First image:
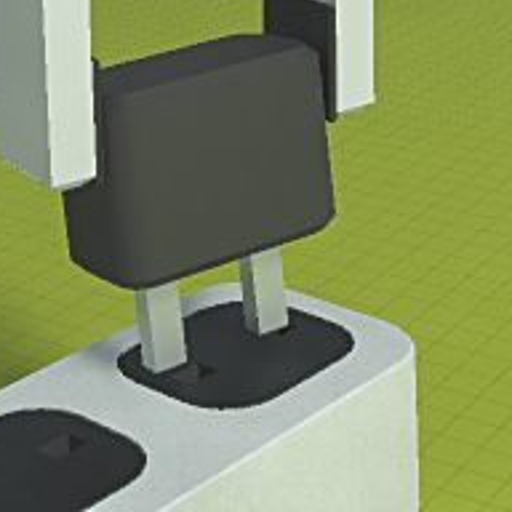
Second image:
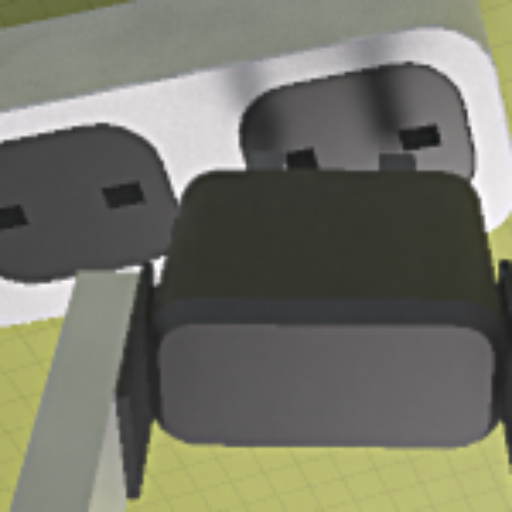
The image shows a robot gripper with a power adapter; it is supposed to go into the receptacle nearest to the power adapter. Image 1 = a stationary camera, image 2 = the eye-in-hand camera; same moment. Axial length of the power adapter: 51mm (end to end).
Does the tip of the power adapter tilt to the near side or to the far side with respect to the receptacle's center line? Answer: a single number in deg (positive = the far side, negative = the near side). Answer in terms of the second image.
5

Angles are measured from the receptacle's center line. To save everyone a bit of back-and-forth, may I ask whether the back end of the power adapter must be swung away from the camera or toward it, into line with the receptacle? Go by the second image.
Away

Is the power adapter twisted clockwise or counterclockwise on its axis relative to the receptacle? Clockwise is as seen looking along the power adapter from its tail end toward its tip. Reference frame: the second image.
clockwise

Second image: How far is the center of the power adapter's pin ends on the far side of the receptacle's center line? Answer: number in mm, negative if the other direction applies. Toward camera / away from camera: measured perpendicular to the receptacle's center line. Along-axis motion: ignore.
0.6
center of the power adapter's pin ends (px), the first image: (217, 347)
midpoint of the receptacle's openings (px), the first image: (236, 350)
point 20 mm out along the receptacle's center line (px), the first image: (230, 243)
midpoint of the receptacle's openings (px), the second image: (358, 150)
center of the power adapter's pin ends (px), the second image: (332, 161)
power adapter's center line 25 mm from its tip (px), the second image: (329, 255)
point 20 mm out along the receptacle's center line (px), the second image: (361, 229)
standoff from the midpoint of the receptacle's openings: 2.2 mm
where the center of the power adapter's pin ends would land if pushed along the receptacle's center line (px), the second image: (332, 153)
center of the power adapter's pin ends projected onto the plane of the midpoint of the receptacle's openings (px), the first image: (218, 359)
